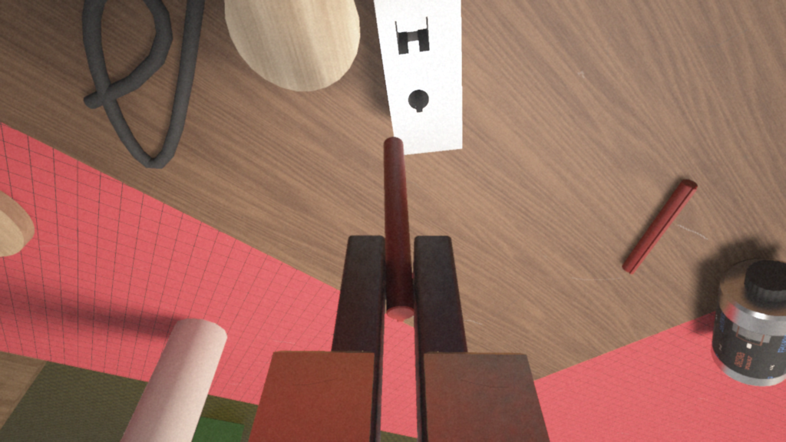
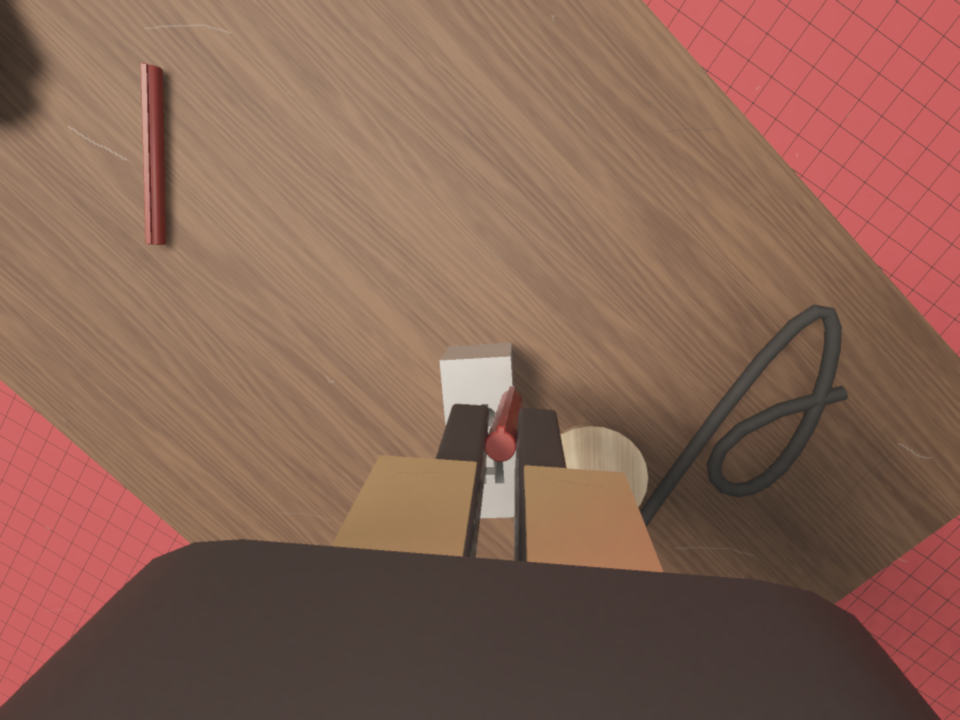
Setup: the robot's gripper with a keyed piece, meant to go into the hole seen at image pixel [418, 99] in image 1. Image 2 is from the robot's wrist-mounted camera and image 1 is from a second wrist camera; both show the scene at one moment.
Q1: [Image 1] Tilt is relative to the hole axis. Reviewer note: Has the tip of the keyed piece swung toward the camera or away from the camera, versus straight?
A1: The tip has swung 7° toward the camera.
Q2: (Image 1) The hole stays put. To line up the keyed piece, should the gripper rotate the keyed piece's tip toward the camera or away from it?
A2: Rotate the tip 7° away from the camera.
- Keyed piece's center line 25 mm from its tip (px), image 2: (508, 412)
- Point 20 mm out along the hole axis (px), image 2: (482, 434)
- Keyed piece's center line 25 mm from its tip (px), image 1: (395, 190)
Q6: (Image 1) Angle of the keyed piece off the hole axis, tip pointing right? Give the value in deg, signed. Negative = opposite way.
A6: -2
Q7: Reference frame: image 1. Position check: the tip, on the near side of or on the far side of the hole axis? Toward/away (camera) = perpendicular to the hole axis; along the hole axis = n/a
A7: Far side
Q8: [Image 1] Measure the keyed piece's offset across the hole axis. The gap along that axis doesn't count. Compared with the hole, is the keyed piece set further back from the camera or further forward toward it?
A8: Further back
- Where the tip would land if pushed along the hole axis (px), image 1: (393, 127)
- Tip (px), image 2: (511, 399)
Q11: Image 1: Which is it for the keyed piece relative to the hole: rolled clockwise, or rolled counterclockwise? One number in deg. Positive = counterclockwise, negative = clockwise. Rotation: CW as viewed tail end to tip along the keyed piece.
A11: -7
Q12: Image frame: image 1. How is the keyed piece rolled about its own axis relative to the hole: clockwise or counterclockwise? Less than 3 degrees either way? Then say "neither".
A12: Clockwise
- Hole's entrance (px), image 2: (485, 417)
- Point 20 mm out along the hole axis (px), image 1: (420, 125)
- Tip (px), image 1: (393, 144)
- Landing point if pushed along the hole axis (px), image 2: (511, 390)
